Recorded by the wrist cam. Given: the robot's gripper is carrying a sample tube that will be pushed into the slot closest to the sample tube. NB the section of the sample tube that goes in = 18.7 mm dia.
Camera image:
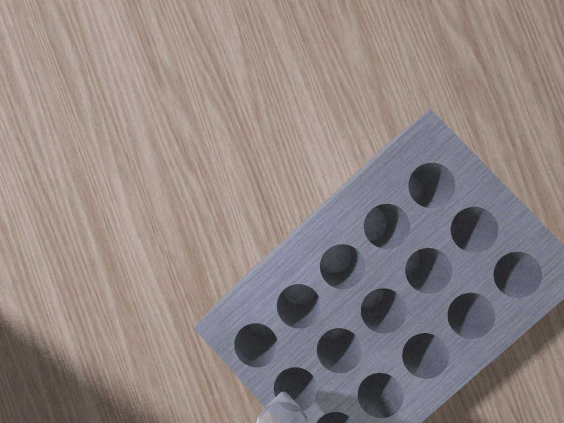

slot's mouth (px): [295, 389]
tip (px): [283, 397]
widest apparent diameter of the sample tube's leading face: 12 px
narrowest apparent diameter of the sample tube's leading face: 11 px
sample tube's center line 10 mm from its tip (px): [283, 415]
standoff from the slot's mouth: 14.5 mm
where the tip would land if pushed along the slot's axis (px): [285, 376]
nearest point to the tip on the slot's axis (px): [295, 411]
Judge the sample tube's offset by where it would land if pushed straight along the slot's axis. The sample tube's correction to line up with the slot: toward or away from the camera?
Away
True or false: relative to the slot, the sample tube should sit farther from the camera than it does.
True
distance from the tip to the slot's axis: 7.2 mm
